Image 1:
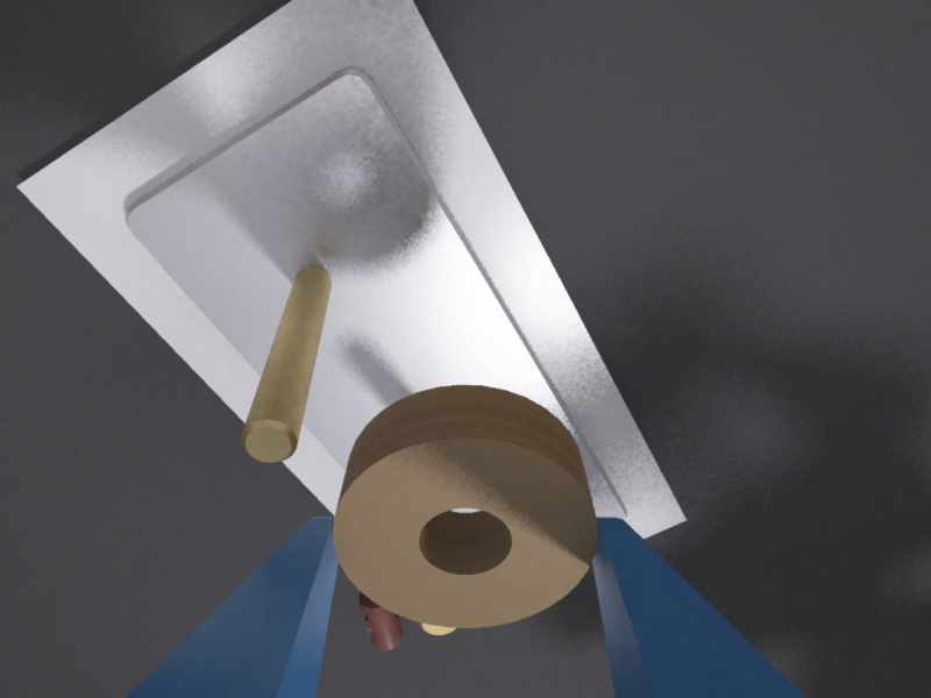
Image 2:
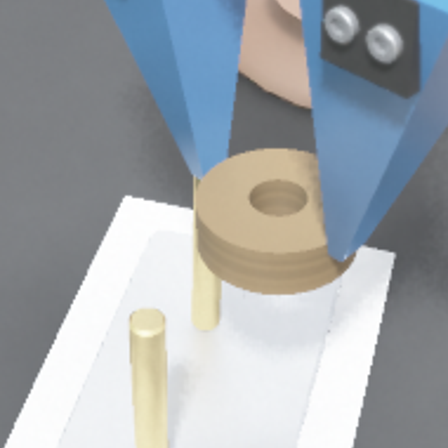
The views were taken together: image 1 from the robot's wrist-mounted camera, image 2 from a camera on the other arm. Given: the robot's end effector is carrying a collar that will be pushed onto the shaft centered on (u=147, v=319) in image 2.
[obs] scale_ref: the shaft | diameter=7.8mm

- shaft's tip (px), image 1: [440, 623]
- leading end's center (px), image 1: [465, 482]
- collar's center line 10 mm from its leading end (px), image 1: [465, 532]
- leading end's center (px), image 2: [277, 240]
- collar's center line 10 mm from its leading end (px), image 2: [278, 204]
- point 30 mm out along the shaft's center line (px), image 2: [143, 211]
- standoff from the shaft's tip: 2 mm
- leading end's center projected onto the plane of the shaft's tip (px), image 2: [277, 245]
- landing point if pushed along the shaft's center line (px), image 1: [464, 474]
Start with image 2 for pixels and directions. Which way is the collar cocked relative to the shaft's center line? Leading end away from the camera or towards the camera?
towards
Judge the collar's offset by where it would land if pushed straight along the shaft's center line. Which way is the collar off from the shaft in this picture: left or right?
right
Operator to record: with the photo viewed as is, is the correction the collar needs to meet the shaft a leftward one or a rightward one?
Leftward
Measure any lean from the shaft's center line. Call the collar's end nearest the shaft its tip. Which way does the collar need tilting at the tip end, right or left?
Left
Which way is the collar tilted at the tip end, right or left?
Right
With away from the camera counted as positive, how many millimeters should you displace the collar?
-23 mm
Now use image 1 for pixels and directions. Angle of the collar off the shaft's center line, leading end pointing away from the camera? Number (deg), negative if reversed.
1.0
